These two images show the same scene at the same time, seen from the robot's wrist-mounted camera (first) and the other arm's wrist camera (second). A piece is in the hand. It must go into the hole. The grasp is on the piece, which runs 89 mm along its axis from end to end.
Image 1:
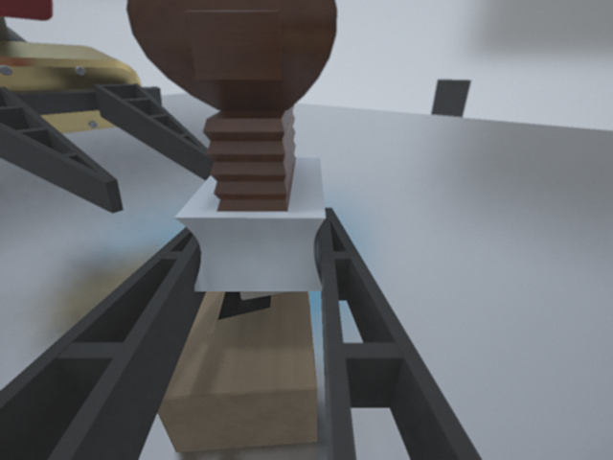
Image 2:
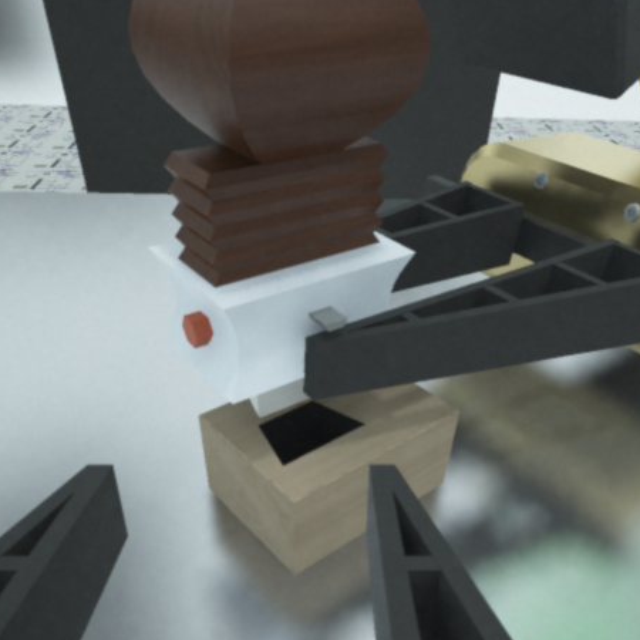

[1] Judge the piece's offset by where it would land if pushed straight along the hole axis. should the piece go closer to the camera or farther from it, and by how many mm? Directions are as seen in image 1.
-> farther from the camera, 2 mm
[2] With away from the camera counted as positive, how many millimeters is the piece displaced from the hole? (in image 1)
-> -2 mm
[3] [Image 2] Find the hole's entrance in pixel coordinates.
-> [305, 428]
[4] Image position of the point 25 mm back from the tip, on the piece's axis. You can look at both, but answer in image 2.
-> [283, 296]
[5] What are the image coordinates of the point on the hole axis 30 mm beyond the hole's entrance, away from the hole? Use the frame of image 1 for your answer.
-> [238, 219]
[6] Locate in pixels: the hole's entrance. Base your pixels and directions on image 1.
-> [248, 290]
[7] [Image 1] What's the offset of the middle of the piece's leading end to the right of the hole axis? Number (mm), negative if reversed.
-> +9
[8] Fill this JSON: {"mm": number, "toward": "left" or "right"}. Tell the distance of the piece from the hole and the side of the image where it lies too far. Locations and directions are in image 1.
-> {"mm": 9, "toward": "right"}
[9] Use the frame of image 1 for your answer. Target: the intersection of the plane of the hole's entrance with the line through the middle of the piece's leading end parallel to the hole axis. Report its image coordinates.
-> [273, 290]
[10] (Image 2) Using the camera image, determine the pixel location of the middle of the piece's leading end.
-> [285, 386]
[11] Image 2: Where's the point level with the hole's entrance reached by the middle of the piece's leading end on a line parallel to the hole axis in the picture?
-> [286, 410]
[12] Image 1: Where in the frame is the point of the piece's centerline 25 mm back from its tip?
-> [267, 211]
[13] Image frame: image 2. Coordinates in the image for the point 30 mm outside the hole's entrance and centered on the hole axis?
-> [305, 323]
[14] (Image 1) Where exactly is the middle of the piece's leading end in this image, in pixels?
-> [272, 274]
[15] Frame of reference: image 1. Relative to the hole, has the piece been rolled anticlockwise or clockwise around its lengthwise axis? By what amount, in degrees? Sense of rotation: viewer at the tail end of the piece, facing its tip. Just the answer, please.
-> 4° clockwise
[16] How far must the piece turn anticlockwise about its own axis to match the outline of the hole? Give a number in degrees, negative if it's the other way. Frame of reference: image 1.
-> +4
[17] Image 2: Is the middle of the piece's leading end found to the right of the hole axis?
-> no
